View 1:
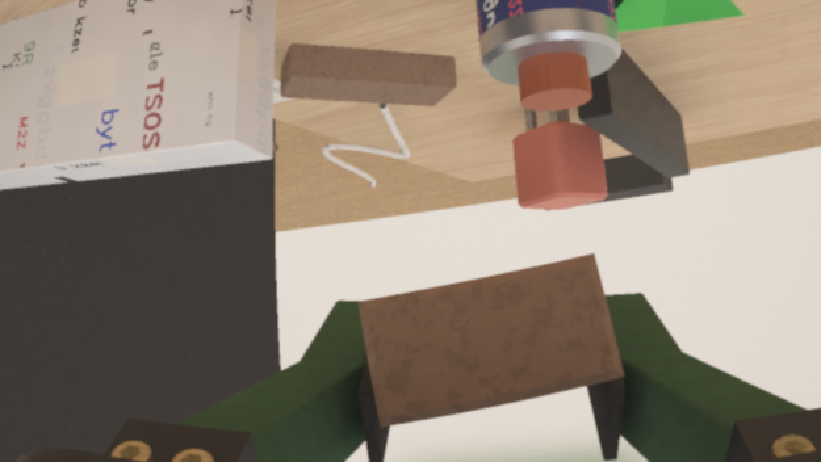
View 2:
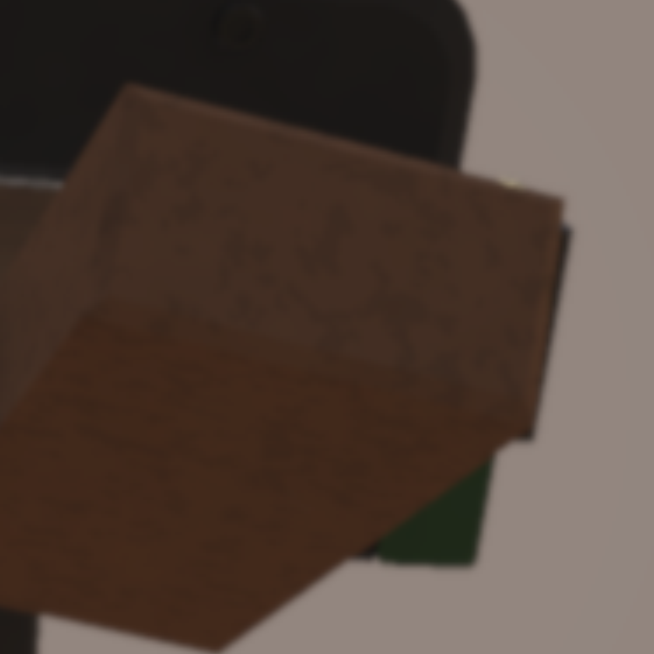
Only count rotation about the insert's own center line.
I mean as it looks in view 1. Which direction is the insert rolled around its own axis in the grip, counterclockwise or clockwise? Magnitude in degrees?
11° counterclockwise
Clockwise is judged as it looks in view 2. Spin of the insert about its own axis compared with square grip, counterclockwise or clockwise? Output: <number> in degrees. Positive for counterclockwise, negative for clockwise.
-11
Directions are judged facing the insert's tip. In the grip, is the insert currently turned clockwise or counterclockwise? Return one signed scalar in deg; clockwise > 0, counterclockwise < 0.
11
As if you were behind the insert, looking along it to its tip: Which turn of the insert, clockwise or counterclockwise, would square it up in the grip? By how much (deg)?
11° clockwise
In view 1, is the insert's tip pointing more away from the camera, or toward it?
away
